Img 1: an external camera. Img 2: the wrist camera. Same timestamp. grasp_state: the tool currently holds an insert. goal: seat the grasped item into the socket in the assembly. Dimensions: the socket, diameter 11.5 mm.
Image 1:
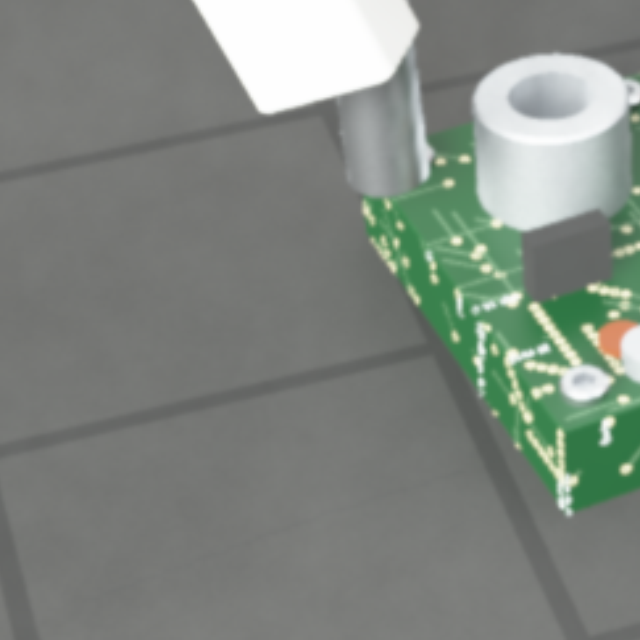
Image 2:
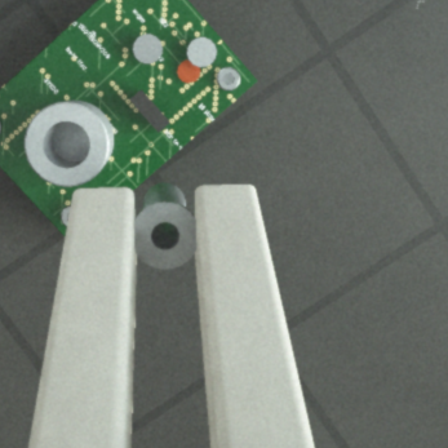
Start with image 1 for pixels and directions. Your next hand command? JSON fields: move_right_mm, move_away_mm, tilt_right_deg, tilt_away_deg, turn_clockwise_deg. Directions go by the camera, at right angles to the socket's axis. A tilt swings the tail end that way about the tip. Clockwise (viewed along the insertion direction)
{"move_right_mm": 21.4, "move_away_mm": 17.3, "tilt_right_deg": 2, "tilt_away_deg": 0, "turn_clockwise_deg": 0}
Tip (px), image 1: (388, 173)
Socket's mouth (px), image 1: (551, 95)
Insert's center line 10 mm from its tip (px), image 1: (379, 107)
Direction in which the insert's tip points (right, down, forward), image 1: [0.02, 0.84, 0.54]
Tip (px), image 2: (164, 203)
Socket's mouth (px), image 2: (66, 144)
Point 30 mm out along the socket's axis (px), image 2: (44, 158)
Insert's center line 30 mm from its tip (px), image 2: (165, 234)
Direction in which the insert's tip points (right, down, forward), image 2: [-0.02, -0.15, 0.99]
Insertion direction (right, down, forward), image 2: [0.00, -0.12, 0.99]
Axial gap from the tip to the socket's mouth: 2 mm
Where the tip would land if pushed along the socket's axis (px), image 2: (164, 202)
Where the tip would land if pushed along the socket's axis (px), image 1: (389, 183)
